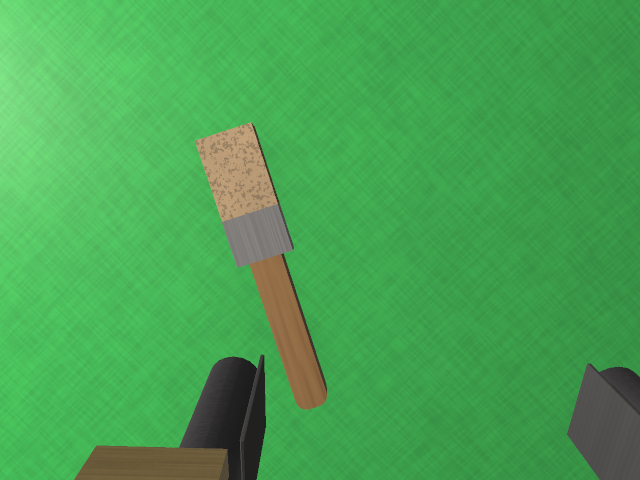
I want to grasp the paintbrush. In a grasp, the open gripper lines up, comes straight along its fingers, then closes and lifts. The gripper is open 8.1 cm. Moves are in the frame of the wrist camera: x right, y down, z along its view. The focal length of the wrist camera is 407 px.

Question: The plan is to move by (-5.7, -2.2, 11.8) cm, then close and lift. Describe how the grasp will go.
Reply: It's held firmly, and lifts cleanly.

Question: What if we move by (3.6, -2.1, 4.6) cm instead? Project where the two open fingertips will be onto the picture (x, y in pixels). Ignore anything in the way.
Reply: (379, 290) and (595, 296)

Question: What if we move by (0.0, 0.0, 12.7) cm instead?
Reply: (295, 308) and (436, 312)
